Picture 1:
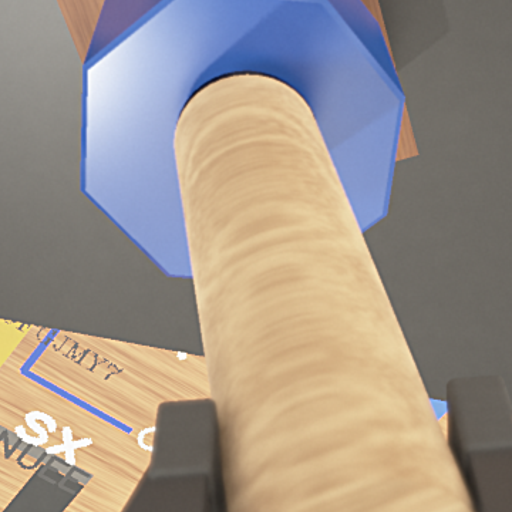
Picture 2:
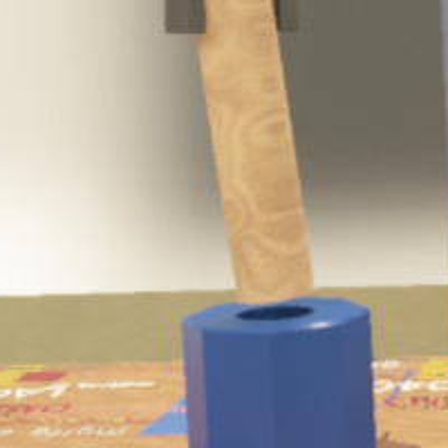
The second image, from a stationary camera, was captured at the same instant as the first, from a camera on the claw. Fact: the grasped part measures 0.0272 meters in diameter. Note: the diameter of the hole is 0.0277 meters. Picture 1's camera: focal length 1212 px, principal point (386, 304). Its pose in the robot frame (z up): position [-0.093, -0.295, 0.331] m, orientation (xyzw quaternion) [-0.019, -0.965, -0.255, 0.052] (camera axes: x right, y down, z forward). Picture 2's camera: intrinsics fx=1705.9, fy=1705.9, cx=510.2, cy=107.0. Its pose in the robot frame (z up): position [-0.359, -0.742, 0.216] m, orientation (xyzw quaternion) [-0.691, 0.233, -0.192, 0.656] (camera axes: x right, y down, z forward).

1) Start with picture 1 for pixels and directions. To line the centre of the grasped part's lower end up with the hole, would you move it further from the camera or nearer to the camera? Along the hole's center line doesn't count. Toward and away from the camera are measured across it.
Further

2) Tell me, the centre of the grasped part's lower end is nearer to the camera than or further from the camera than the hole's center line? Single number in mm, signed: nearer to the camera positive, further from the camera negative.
1.8

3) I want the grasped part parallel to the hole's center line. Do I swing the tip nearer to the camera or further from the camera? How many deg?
Further, 1.6°

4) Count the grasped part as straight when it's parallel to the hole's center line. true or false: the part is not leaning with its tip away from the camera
true

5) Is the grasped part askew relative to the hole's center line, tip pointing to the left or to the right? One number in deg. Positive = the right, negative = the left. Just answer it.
-5.6

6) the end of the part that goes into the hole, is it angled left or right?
left
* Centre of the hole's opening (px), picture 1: (247, 139)
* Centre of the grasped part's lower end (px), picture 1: (246, 143)
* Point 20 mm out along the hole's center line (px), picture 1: (248, 180)
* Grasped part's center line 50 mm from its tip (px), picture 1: (282, 272)
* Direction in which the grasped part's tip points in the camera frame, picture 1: [-0.21, -0.51, 0.84]
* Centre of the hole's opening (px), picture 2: (275, 313)
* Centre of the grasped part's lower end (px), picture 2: (276, 294)
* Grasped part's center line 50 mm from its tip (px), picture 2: (254, 154)
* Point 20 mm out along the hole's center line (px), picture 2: (272, 256)
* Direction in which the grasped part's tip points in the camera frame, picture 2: [0.14, 0.99, 0.09]
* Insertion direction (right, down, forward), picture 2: [0.04, 1.00, 0.06]
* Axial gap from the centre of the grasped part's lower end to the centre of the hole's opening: 6.9 mm
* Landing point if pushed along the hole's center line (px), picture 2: (277, 313)
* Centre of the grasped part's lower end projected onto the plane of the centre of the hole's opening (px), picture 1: (246, 130)
